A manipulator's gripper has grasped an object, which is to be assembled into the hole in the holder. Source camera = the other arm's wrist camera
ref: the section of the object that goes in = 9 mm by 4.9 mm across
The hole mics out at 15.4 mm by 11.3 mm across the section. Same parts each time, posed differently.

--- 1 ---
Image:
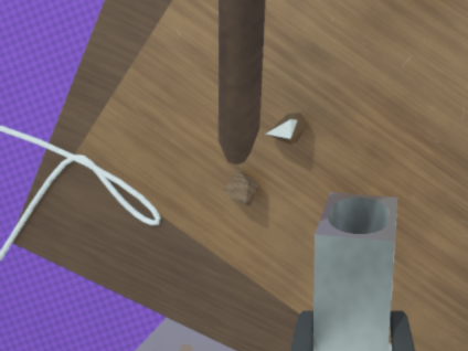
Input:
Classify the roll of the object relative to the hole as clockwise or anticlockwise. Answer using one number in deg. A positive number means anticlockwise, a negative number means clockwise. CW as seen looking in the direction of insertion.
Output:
-2.2

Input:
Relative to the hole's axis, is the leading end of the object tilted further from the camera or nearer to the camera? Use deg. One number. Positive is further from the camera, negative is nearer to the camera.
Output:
+11.8
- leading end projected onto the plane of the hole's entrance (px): (241, 248)
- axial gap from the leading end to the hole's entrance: 16.7 mm

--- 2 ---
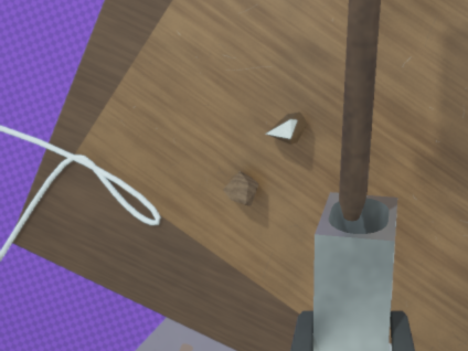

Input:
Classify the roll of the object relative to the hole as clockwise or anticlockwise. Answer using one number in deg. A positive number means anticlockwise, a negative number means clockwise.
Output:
0.0

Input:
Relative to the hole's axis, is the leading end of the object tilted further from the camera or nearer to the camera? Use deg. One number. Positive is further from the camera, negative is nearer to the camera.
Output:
+4.2
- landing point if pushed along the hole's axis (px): (352, 217)
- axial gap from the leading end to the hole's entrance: 0.8 mm

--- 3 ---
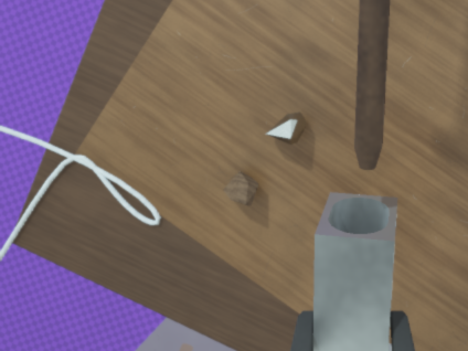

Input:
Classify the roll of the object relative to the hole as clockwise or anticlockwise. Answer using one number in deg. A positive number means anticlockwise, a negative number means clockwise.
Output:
0.0

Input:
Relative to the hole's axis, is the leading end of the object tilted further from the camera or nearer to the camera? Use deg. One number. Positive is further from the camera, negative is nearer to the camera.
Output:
-0.2
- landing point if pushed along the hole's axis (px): (365, 217)
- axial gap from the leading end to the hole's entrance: 10.7 mm

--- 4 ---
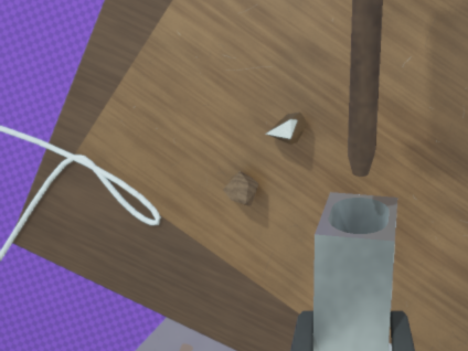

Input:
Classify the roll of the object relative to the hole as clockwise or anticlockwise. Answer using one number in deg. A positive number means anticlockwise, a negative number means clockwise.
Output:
0.0

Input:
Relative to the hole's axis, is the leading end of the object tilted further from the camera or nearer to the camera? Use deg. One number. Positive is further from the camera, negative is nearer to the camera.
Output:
0.0
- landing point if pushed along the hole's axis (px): (359, 214)
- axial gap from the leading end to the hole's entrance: 9.0 mm

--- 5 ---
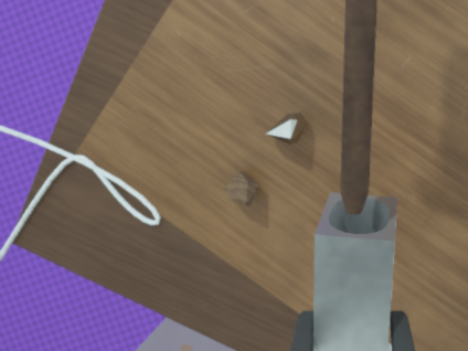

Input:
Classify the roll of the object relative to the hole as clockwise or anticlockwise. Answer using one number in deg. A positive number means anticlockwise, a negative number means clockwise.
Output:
+3.0

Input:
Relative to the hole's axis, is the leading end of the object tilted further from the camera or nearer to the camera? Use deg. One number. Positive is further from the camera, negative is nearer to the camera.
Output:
+0.3
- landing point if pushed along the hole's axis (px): (353, 228)
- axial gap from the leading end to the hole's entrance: 4.2 mm

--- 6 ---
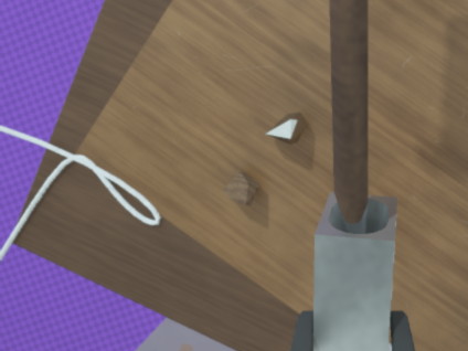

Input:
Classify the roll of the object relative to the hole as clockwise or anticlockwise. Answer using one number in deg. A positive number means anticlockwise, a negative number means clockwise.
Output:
+23.5

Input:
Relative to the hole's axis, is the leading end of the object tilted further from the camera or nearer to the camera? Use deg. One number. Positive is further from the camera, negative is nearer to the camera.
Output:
+4.5
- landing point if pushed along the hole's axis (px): (350, 226)
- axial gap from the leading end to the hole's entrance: 2.2 mm

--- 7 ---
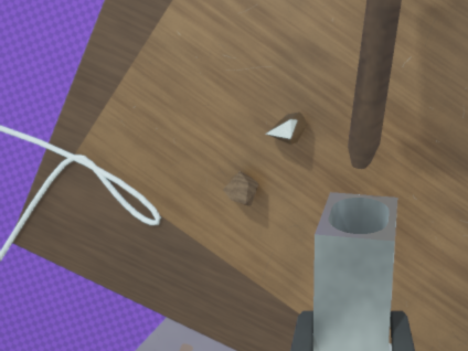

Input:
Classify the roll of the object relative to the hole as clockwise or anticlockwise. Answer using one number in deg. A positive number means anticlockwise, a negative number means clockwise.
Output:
-15.1

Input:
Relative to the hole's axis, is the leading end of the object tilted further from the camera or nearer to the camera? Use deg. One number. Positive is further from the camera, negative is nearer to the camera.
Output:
+2.3
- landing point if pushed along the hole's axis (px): (359, 202)
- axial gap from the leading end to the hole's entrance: 8.5 mm

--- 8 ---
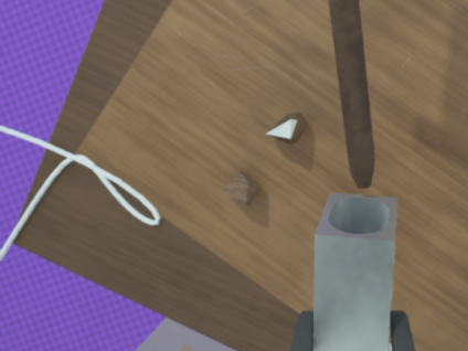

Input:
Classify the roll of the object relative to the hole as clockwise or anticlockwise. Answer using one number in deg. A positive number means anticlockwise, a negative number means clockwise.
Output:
+0.9

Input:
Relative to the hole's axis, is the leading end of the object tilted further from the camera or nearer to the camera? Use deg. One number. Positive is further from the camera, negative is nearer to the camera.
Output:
+8.9
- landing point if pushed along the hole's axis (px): (363, 195)
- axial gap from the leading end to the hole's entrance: 3.1 mm
